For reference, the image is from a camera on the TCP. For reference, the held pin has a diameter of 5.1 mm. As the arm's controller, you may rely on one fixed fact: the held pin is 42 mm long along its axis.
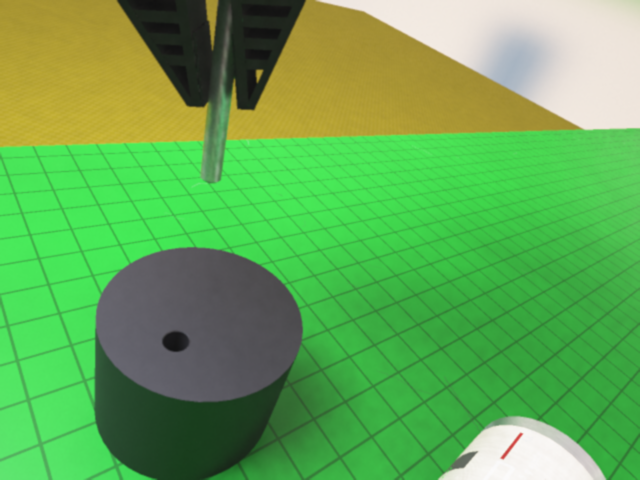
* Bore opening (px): (176, 340)
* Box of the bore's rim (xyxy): [162, 330, 189, 351]
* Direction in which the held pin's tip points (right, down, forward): [-0.22, 0.85, 0.48]
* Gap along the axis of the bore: 32 mm
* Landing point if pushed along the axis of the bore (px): (193, 274)
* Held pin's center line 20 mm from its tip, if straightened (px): (224, 103)
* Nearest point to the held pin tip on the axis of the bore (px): (193, 240)
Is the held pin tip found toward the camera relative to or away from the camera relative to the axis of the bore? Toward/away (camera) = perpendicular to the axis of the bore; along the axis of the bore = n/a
Away
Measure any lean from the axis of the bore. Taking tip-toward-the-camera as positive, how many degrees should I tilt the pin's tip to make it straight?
-7 degrees
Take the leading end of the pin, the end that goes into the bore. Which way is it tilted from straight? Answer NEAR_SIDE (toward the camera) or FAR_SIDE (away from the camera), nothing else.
NEAR_SIDE
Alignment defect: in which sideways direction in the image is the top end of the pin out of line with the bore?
Left
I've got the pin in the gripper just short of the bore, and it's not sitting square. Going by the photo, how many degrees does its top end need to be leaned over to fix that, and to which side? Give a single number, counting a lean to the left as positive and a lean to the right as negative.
-3°
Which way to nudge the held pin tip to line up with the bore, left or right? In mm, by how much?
1 mm left
